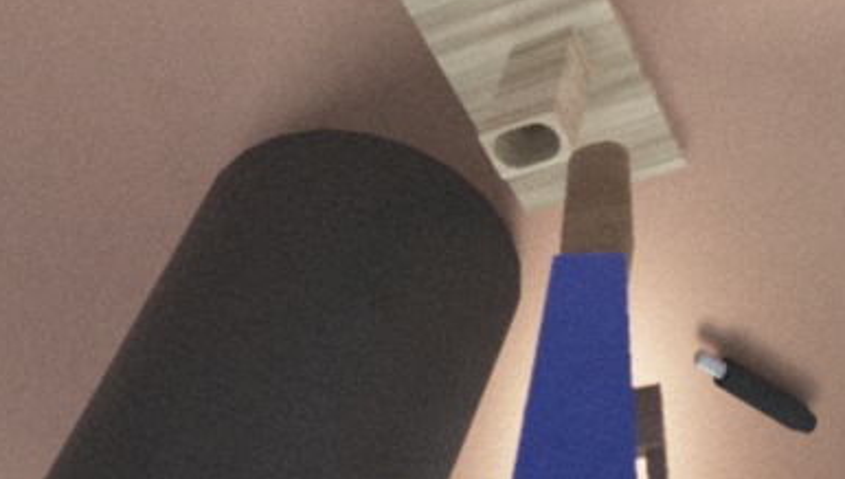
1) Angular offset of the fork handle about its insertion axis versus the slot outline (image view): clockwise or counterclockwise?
clockwise

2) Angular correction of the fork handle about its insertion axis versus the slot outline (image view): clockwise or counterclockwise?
counterclockwise

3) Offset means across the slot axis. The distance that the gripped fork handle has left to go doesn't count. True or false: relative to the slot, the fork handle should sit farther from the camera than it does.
True

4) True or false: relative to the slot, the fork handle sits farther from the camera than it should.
False

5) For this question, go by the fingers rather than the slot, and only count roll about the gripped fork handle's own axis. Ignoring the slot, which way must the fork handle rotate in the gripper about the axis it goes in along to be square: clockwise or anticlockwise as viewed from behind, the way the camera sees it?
clockwise

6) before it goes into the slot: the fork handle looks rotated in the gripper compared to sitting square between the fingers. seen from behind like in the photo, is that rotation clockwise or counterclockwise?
counterclockwise

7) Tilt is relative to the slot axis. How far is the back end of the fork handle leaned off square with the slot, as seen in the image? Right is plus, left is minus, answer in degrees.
2.7°

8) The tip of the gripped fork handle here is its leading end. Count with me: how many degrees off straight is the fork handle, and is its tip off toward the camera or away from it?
9.7 degrees, away from the camera.

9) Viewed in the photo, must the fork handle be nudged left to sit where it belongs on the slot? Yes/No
Yes

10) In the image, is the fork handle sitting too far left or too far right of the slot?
Right

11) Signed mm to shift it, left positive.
15.9 mm
